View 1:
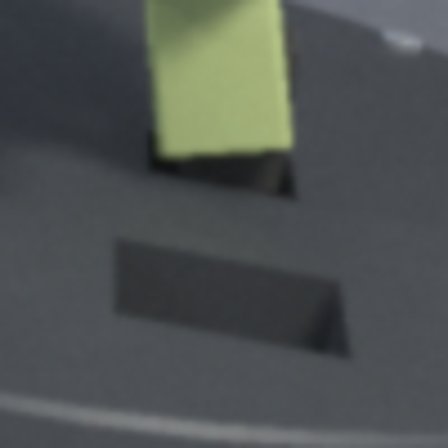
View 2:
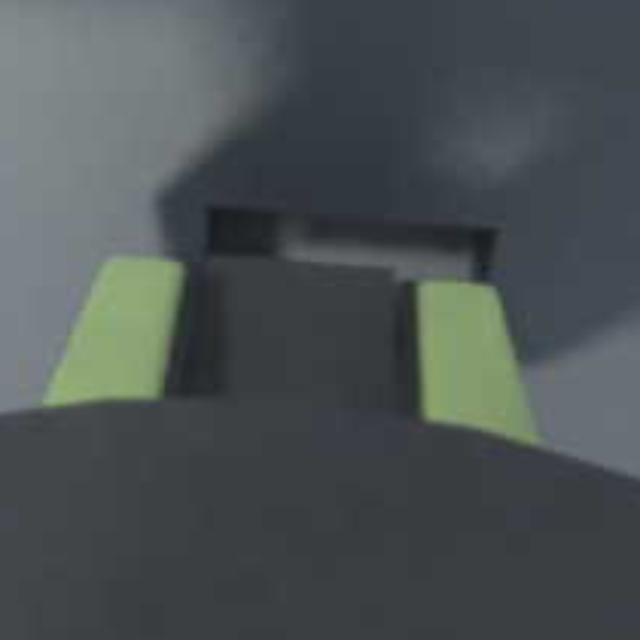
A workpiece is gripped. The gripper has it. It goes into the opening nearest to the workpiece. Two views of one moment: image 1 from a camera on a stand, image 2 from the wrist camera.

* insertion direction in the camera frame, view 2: [0.05, -0.62, 0.78]
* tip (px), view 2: [297, 320]
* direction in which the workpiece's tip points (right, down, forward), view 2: [0.05, -0.61, 0.79]
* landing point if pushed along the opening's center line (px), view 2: [297, 318]
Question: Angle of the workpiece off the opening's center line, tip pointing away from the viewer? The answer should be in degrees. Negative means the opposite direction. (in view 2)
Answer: 0
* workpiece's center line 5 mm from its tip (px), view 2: [293, 368]
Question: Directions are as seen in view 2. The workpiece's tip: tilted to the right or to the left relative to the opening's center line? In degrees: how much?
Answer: 0 deg
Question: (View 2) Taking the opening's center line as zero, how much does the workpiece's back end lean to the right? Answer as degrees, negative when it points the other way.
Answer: 0
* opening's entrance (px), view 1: [220, 164]
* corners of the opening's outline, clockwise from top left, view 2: [207, 206], [498, 228], [464, 414], [202, 394]
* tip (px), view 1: [226, 170]
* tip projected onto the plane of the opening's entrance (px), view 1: [226, 172]
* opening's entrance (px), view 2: [342, 315]
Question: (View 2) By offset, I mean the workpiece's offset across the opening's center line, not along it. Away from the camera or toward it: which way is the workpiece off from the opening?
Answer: away
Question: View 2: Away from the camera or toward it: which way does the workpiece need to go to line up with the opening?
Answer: toward
